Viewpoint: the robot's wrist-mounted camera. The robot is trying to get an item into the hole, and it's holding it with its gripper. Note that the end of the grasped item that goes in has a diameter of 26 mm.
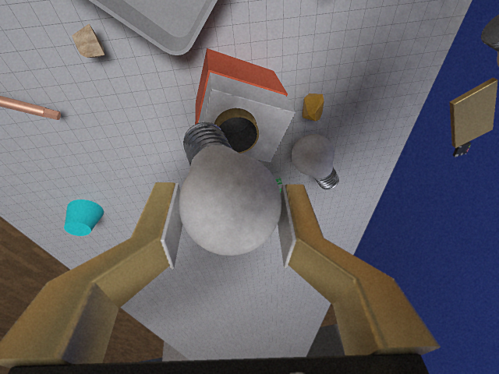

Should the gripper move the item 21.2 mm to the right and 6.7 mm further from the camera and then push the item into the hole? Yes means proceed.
No. Tilt the item's rear end 12° to the left, pivoting on its leading end. Then make that move, and slide it straight in.
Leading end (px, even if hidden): x=203, y=140
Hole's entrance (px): x=236, y=135
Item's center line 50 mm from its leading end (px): x=227, y=196
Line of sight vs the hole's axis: 33°
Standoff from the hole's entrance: 11.5 mm
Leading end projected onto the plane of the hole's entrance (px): x=203, y=130
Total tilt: 12°
